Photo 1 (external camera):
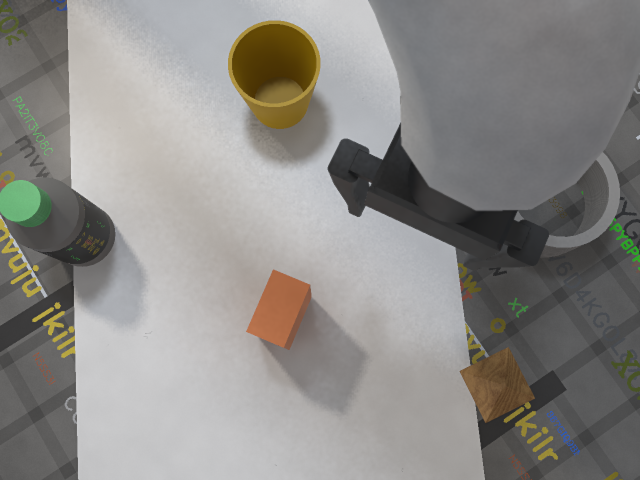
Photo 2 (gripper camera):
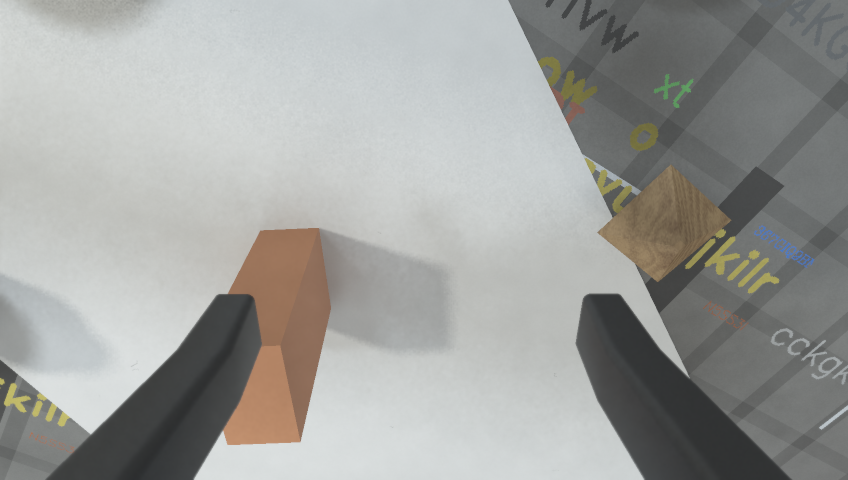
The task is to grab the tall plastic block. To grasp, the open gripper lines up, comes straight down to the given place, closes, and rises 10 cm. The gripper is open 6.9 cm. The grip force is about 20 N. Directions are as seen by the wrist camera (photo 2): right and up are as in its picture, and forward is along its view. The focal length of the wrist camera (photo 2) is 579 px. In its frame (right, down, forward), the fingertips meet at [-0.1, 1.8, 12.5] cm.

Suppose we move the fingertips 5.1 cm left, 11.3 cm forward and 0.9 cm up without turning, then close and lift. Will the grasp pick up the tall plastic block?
No
